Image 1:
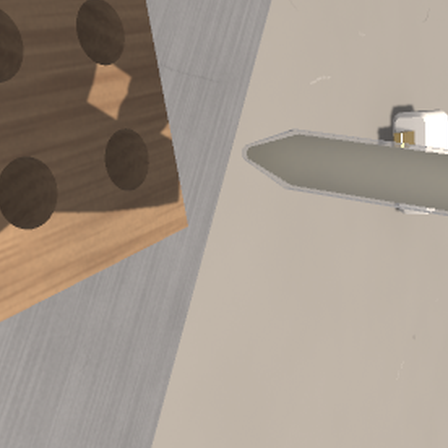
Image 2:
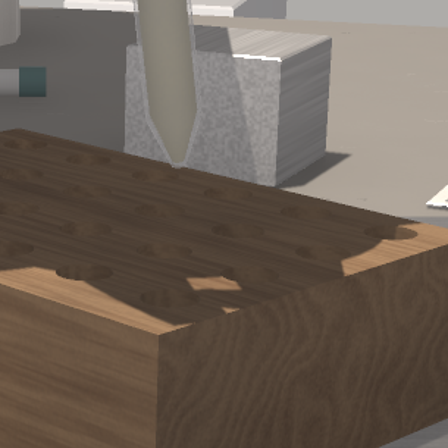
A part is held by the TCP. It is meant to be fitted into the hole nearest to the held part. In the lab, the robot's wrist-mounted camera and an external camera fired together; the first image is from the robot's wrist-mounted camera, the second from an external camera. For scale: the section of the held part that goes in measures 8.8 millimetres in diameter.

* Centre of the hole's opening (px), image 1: (127, 159)
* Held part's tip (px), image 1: (245, 152)
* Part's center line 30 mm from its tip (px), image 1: (435, 180)
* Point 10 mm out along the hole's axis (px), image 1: (179, 158)
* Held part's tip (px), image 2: (178, 165)
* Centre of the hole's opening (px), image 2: (170, 298)
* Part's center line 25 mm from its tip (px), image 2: (162, 8)
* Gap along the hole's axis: 2.18 cm
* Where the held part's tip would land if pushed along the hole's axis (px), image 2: (174, 297)
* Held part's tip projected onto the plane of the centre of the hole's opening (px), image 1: (128, 154)
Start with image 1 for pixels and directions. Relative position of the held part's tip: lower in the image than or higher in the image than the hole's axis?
Higher
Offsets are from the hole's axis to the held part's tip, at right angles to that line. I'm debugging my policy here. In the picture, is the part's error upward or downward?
Upward
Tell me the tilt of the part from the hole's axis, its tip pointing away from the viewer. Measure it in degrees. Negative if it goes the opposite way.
1
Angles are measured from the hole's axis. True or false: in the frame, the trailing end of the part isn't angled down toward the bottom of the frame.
False
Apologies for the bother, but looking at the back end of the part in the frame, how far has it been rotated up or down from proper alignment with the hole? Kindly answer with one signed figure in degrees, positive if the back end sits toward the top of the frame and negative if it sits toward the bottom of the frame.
-8°
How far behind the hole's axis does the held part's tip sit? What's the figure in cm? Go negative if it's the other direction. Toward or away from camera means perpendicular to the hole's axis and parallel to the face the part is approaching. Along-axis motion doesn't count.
0.02
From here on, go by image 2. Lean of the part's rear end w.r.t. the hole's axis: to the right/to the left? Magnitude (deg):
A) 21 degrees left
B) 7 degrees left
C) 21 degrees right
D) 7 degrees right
B
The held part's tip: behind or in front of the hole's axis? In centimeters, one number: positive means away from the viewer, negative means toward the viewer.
0.03
